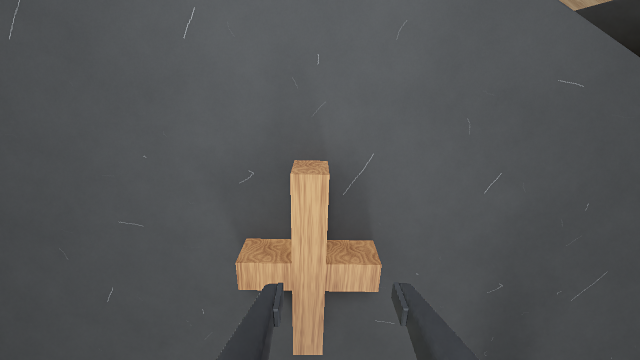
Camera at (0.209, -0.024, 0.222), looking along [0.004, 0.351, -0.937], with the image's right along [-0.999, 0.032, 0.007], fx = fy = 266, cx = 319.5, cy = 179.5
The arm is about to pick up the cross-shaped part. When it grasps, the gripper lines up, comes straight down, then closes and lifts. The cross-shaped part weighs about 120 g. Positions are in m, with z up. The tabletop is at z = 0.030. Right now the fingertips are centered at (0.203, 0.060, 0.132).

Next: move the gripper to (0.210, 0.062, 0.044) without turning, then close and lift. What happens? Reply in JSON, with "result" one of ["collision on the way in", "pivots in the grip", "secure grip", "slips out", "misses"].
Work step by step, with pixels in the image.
Open fingertips: (288, 204) and (350, 204)
Their height above the table: 0.014 m
Way in: clear.
The fingers overlap it by 0.018 m from their tips.
Width at the pads: 0.025 m
Once gripped, the pads press on it about 5° from head-on.
Weight: about 120 g
Center of mass: (309, 264), 0.052 m horizontally from the middle of where it's gripped
The pads can hold that.
Answer: {"result": "secure grip"}

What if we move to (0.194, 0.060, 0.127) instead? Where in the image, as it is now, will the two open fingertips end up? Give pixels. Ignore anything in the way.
(304, 280) and (408, 280)

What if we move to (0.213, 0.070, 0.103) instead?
(274, 266) and (359, 266)

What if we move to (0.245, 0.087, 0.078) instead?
(232, 263) and (302, 263)

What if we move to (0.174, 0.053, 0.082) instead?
(342, 216) and (420, 216)
